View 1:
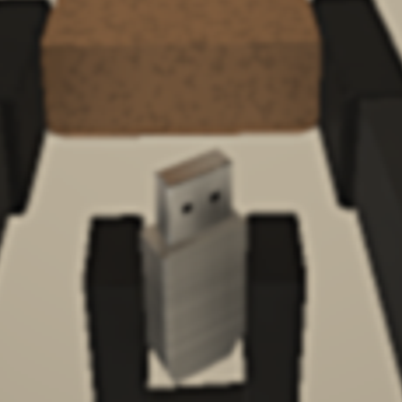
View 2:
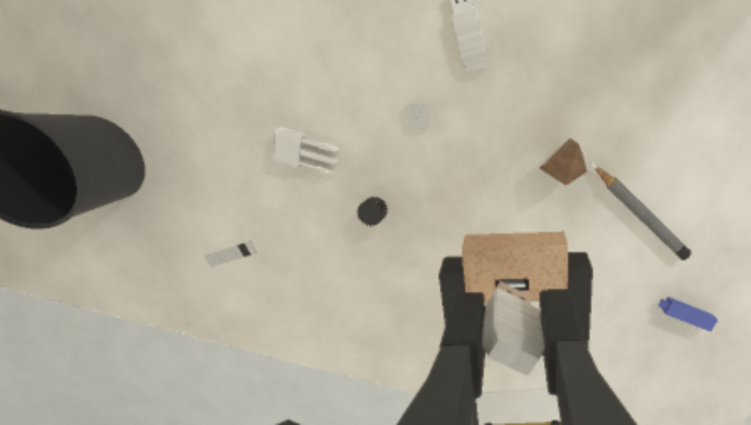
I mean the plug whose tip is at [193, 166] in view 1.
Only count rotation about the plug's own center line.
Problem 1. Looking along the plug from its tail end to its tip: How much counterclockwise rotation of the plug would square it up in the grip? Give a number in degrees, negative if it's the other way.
31

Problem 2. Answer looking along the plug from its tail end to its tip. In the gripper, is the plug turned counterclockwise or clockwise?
Clockwise

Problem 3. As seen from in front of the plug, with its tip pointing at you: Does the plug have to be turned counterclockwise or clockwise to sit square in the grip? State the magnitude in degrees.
31° clockwise
